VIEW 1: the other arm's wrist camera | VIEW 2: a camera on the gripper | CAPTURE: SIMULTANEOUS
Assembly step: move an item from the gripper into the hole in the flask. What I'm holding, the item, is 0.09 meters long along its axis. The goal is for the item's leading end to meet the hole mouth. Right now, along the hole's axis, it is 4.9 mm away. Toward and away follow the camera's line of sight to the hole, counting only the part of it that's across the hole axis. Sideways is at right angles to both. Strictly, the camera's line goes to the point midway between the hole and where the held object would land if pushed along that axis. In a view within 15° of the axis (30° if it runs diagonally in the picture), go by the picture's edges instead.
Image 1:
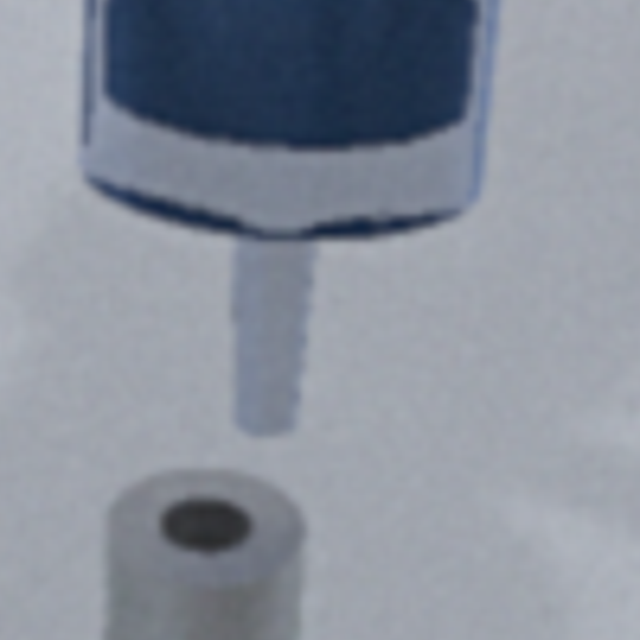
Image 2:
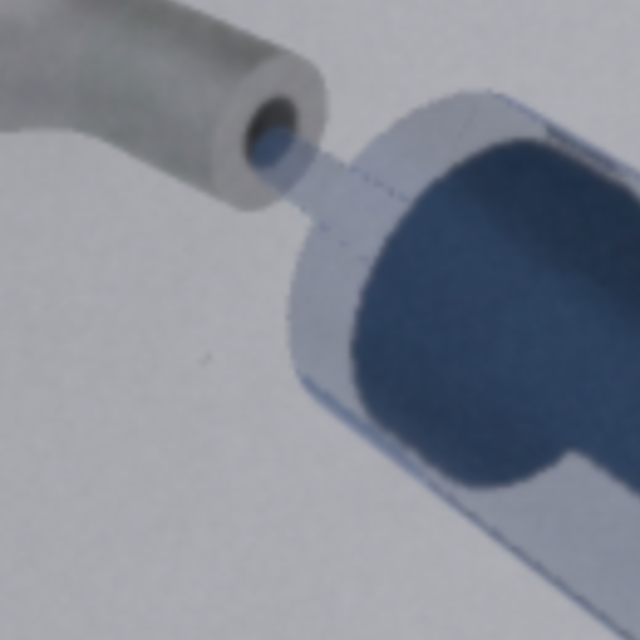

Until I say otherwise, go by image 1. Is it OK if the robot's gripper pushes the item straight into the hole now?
No. Tilt the item's back end 8° to the near side, pivoting on its leading end. Shift the item 0.0033 m left and 0.0042 m to the near side. Then slide it straight in.
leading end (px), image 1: [264, 423]
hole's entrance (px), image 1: [206, 524]
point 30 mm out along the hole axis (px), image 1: [223, 83]
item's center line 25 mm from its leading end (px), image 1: [289, 35]
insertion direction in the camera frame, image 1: [-0.04, 0.87, 0.49]
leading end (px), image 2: [272, 153]
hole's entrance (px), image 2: [270, 133]
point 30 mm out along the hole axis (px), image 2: [598, 289]
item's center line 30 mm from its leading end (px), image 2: [571, 353]
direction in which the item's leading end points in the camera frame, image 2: [-0.59, -0.31, 0.75]
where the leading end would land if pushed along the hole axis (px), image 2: [223, 129]
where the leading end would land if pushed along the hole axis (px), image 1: [261, 487]
